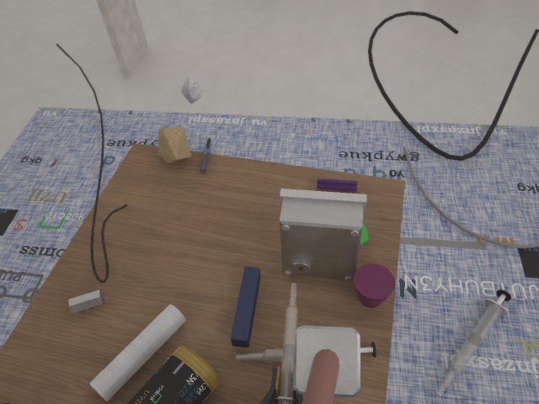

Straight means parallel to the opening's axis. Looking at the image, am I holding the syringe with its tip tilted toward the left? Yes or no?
Yes
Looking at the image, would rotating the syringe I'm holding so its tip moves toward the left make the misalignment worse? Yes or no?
Yes
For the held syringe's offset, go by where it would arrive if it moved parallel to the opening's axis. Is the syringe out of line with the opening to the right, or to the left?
left
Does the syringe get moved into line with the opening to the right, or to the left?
right
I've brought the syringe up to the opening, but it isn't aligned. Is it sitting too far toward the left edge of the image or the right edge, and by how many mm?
The left edge, 4 mm
